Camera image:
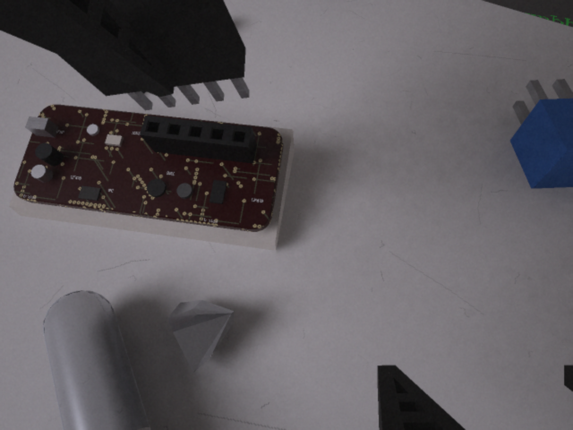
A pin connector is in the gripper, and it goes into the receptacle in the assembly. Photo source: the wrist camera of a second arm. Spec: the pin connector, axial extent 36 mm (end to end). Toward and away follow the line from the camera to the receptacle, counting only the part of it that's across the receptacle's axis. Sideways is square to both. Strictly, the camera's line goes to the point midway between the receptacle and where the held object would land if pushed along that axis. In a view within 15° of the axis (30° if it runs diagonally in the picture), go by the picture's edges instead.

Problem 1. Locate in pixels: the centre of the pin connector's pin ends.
[195, 100]
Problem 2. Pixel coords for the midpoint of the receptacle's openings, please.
[195, 130]
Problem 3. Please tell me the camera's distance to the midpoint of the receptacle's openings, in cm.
14.3 cm
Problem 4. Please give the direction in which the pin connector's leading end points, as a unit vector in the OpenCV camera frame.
[0.22, 0.28, 0.93]
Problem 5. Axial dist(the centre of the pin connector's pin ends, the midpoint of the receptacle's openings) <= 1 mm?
No
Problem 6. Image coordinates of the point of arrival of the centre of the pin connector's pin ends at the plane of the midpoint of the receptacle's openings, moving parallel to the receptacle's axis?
[211, 133]
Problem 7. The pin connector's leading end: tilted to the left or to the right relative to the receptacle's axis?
Right
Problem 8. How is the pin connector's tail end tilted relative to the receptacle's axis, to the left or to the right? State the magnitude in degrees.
Left, 9°
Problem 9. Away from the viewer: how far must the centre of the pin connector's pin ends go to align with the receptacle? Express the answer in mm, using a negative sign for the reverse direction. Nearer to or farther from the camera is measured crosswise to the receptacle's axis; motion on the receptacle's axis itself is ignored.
4
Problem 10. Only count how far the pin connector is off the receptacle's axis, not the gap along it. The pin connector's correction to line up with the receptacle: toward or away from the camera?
Away
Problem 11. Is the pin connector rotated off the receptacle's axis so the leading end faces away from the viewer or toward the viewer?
Toward
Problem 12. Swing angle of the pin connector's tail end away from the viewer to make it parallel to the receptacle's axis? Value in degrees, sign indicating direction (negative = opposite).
-6
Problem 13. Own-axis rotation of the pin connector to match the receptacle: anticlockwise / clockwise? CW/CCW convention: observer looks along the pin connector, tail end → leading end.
Clockwise
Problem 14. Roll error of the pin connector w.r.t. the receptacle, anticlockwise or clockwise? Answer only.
Anticlockwise
